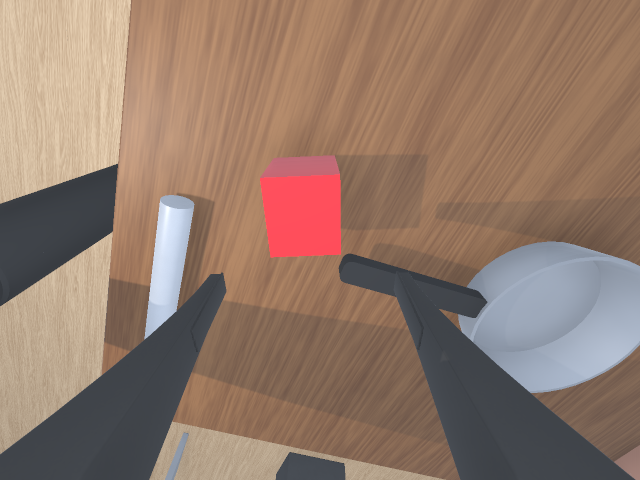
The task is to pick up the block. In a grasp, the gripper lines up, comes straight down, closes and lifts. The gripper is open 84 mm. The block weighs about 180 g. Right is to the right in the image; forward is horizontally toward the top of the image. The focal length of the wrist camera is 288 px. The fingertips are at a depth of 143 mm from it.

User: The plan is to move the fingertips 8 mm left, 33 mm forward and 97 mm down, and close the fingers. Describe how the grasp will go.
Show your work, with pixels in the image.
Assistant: Open fingertips: (244, 170) and (357, 169)
Their height above the table: 35 mm
Way in: clear.
The fingers overlap it by 32 mm from their tips.
Width at the pads: 51 mm
Once gripped, the pads press on it head-on.
Weight: about 180 g
Center of mass: (304, 202), 28 mm horizontally from the middle of where it's gripped
The pads can hold that.
Answer: It's held firmly, and lifts cleanly.

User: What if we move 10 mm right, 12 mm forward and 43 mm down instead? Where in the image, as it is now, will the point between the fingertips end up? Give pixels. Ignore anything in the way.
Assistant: (327, 224)

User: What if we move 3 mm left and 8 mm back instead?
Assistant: (303, 295)

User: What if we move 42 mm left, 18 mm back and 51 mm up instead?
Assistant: (192, 403)

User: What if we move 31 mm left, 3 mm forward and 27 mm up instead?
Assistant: (232, 313)

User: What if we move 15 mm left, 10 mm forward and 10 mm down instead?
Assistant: (281, 253)

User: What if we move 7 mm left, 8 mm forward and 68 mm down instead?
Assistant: (302, 215)

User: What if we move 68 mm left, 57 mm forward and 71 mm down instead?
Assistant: (202, 140)

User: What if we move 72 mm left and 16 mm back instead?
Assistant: (171, 307)
